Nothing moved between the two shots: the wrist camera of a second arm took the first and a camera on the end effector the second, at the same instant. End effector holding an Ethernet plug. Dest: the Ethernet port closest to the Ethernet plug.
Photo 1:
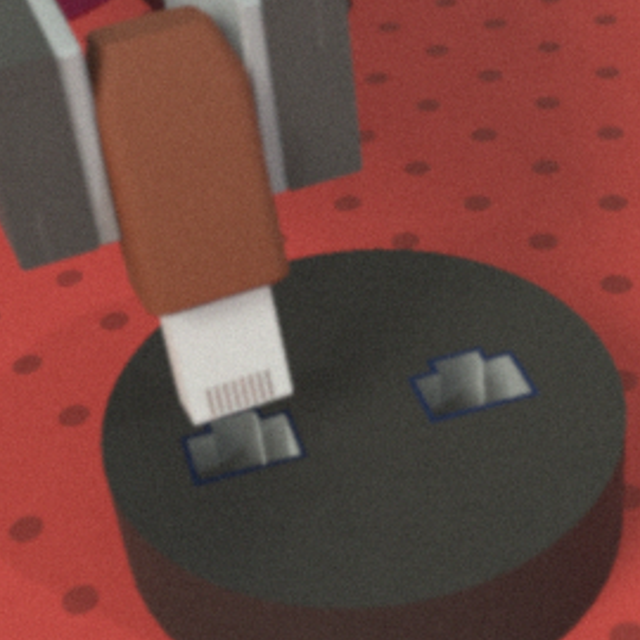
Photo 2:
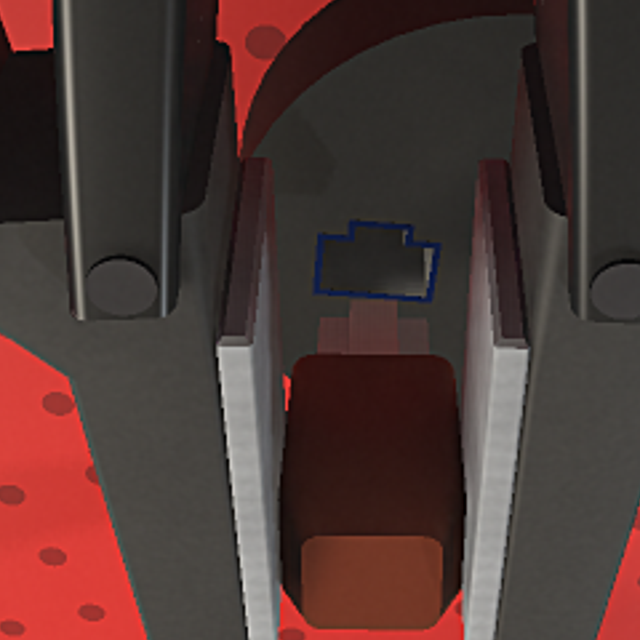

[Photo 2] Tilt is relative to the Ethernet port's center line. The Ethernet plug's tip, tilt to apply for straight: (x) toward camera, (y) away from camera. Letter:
x
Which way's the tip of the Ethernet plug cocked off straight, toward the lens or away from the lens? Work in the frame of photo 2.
Away
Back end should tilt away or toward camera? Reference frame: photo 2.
away
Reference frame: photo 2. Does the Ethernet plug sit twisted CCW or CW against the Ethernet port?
It sits twisted 5° CCW.
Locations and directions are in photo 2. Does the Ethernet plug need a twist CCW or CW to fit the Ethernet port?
It needs a 5° twist CW.
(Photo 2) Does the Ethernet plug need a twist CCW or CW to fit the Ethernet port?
It needs a 5° twist CW.
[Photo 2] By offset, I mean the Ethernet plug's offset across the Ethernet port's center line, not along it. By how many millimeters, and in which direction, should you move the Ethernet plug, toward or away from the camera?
2.7 mm toward the camera
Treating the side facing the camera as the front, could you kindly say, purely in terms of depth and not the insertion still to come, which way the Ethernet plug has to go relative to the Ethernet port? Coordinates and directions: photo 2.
Toward the front
